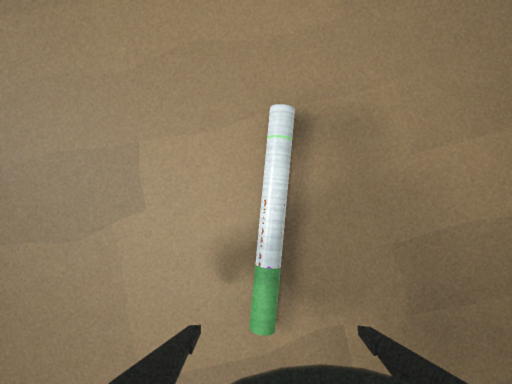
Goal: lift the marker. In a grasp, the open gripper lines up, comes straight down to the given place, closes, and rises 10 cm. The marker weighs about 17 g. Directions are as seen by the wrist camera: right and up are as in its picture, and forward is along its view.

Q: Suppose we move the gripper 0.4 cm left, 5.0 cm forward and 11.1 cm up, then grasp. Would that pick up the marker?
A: Yes

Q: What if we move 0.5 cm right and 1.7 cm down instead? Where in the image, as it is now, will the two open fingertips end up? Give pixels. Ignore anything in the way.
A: (212, 364) and (368, 365)

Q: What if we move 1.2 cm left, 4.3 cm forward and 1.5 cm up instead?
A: (194, 271) and (313, 272)

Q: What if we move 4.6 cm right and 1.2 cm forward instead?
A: (292, 317) and (437, 318)

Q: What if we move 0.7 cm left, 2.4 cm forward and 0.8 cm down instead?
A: (196, 322) and (329, 323)
